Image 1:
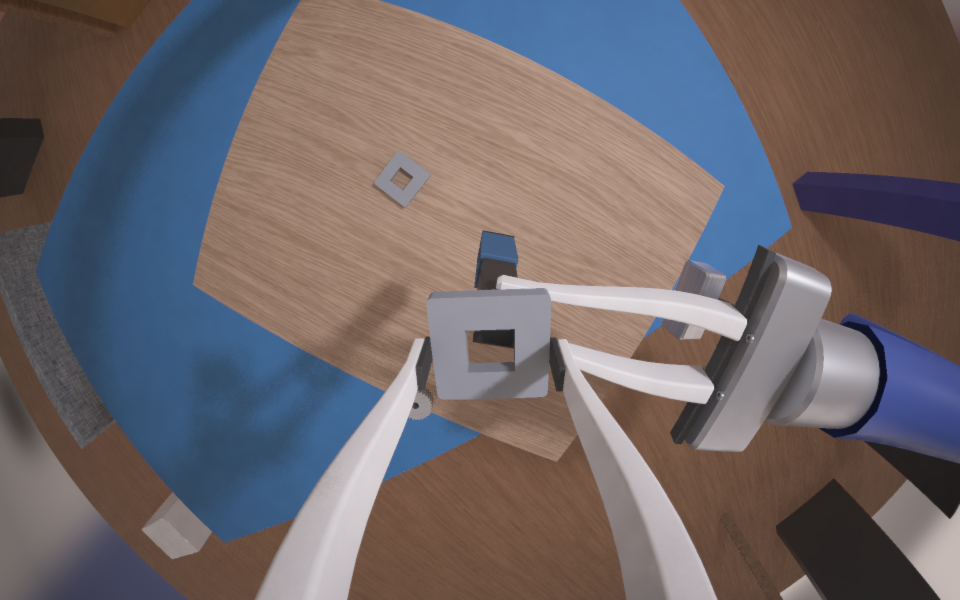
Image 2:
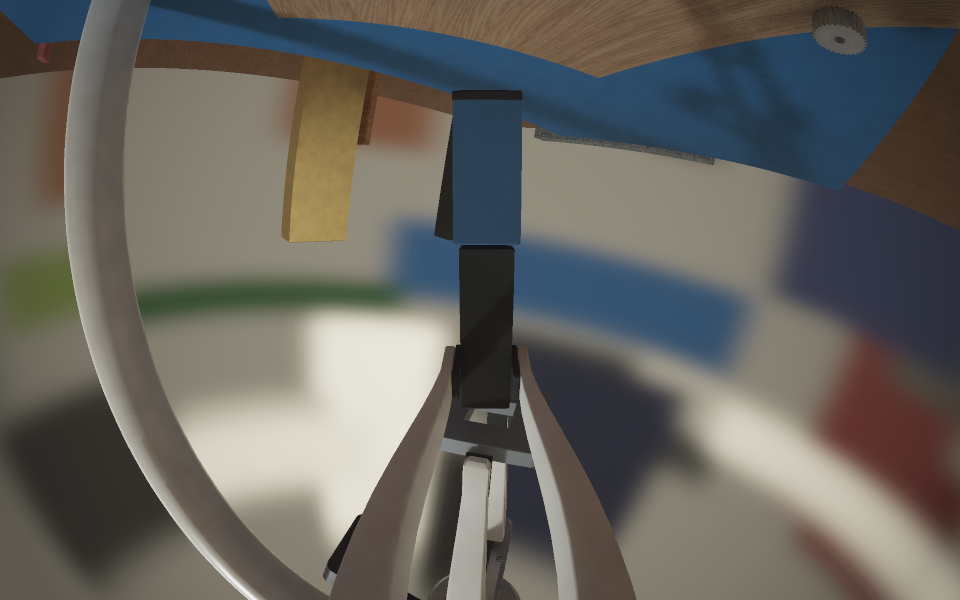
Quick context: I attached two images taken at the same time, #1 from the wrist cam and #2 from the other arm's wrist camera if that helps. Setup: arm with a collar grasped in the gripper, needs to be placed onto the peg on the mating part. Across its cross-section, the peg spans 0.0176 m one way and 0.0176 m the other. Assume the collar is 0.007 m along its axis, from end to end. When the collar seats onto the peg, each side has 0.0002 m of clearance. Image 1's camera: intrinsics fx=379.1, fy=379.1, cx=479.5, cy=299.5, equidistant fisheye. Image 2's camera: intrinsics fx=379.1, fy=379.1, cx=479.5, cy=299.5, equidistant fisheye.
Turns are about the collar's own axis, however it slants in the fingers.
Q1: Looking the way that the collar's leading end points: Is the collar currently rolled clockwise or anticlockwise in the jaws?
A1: anticlockwise
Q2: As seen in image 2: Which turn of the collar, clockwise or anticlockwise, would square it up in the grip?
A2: anticlockwise
